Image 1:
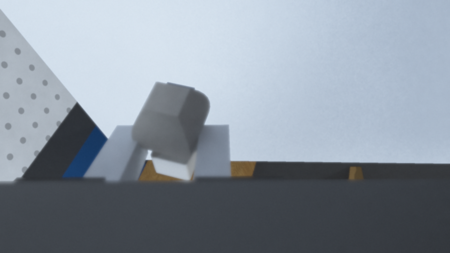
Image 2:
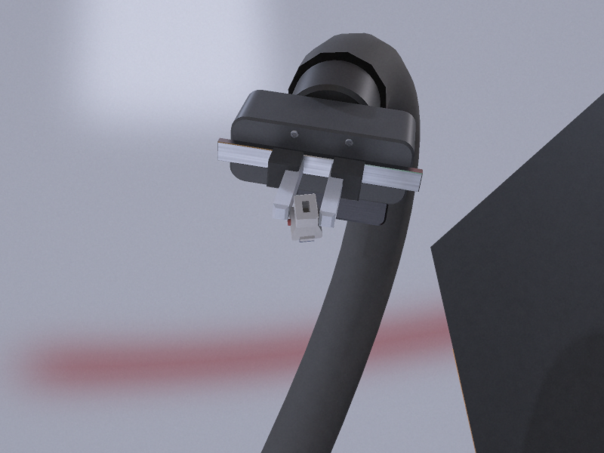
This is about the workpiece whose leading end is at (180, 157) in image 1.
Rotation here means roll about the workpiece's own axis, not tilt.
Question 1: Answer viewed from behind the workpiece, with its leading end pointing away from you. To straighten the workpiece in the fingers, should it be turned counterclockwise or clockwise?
counterclockwise

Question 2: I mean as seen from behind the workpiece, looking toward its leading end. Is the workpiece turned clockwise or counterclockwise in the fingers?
clockwise

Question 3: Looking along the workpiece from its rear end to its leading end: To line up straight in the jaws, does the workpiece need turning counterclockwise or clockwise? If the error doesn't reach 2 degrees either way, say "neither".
counterclockwise
